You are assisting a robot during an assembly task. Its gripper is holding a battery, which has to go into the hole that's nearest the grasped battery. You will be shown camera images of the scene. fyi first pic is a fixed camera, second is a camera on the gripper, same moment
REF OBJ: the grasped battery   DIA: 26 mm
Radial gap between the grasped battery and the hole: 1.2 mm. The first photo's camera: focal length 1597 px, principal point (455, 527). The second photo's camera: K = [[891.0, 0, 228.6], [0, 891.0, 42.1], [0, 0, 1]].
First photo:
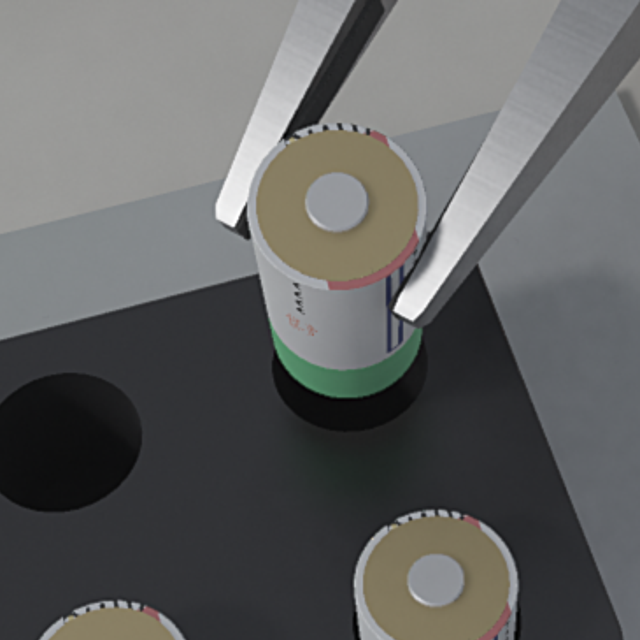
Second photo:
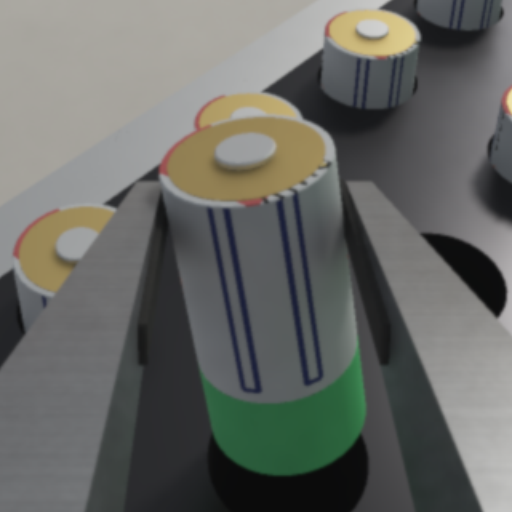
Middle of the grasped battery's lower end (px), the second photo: (288, 411)
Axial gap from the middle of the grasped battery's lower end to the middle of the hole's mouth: 12.5 mm
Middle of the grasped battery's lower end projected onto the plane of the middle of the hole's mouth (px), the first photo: (351, 365)
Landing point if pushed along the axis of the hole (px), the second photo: (285, 455)
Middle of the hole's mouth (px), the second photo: (287, 456)
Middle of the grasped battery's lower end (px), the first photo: (347, 327)
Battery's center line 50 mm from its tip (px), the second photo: (245, 155)
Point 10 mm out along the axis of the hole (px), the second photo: (289, 421)

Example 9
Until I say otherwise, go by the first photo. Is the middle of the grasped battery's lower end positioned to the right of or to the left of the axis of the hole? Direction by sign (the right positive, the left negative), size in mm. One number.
0.2
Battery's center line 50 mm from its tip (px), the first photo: (337, 204)

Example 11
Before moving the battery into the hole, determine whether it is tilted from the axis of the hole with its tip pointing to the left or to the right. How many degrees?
0 degrees
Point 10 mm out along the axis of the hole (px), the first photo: (346, 333)
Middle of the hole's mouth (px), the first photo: (350, 364)

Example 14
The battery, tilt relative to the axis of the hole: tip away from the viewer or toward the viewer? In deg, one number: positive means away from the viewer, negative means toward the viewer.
13

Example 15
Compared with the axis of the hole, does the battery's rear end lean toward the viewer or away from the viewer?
Toward
